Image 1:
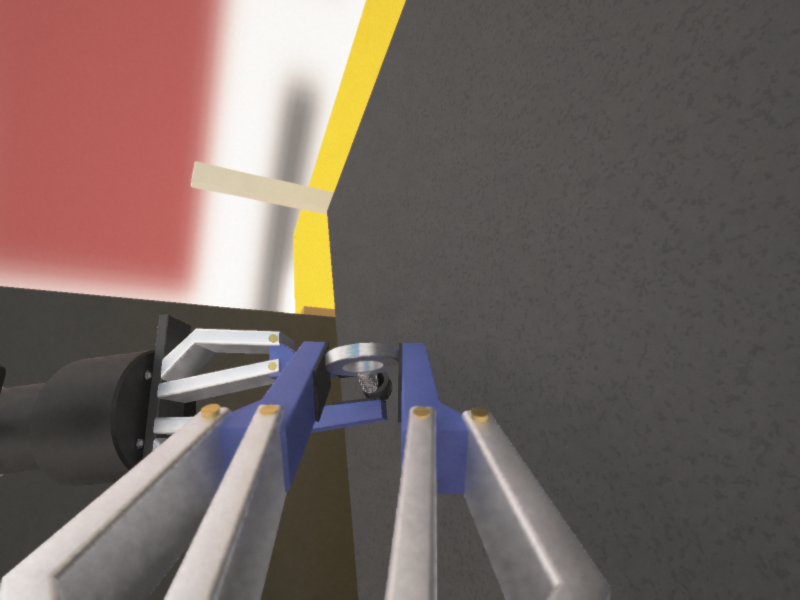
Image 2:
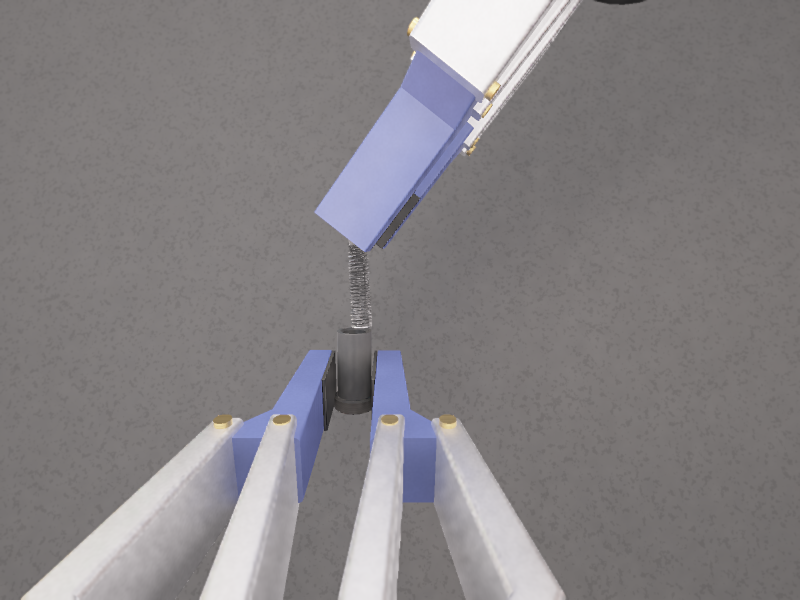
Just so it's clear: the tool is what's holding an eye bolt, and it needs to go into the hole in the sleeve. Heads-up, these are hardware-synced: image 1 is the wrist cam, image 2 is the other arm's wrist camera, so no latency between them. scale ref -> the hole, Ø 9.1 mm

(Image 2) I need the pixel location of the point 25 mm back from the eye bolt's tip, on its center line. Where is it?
(358, 259)
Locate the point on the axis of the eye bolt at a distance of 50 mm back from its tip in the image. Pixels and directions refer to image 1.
(361, 355)
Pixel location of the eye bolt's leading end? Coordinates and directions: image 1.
(369, 384)
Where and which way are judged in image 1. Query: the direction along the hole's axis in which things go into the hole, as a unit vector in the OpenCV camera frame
[0.00, 0.36, 0.93]
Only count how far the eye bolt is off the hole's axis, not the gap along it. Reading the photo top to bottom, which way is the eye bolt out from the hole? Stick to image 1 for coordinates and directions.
Toward the bottom
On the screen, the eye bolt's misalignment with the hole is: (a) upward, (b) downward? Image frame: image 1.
(b) downward
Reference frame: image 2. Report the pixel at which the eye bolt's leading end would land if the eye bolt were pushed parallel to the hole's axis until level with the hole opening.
(361, 332)
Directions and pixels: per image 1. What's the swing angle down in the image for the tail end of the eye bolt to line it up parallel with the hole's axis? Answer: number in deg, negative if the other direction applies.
2.9
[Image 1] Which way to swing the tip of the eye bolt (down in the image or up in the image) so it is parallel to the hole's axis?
up
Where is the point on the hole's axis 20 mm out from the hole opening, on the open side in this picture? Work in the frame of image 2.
(353, 278)
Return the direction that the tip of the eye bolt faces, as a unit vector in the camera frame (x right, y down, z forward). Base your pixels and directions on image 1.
[0.00, 0.40, 0.92]
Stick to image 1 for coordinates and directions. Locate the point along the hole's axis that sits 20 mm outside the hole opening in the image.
(372, 370)
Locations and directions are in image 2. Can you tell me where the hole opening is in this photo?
(354, 330)
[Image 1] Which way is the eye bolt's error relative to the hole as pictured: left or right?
Left
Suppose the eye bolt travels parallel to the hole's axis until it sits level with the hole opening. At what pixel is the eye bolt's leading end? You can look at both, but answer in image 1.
(370, 385)
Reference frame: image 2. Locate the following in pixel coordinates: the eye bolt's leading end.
(361, 326)
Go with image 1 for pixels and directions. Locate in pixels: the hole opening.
(374, 378)
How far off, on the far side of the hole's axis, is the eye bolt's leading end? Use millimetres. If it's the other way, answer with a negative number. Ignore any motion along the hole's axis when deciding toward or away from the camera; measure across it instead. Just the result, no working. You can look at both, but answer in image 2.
-2.7
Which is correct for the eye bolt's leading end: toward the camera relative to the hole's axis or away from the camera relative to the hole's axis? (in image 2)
toward
